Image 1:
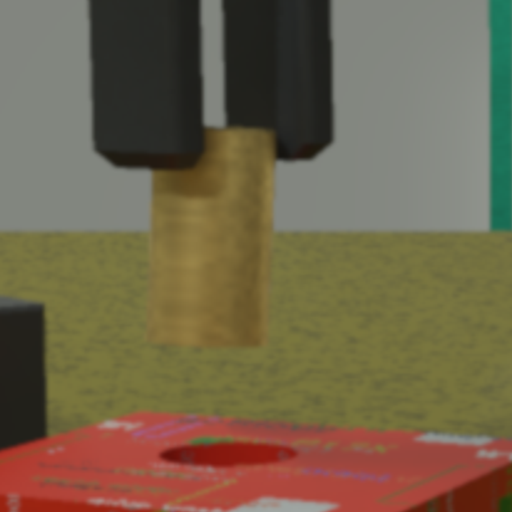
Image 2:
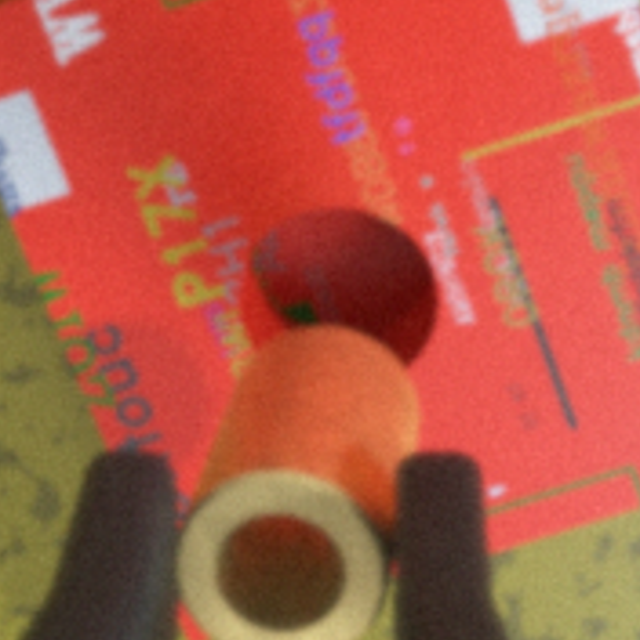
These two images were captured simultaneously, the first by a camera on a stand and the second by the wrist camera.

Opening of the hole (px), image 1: (228, 453)
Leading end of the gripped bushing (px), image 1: (207, 342)
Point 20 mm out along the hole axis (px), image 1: (226, 274)
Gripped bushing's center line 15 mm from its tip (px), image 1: (212, 207)
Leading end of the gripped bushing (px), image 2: (325, 413)
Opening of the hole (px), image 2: (338, 301)
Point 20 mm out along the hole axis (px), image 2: (326, 409)
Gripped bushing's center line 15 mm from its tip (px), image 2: (298, 508)
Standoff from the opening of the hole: 12 mm
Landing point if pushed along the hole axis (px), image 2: (332, 348)
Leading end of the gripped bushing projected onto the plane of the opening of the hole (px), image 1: (208, 449)
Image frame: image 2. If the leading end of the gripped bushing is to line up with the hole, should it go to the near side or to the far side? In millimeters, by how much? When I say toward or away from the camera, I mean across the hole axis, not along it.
4 mm to the near side
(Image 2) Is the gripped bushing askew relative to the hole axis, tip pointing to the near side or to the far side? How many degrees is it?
1° to the near side
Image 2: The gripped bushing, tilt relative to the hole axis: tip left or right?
Right
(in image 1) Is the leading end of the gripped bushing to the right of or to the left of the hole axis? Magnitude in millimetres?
2 mm left
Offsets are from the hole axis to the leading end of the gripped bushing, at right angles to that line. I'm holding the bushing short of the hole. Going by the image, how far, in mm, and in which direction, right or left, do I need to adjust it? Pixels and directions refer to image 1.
2 mm, right
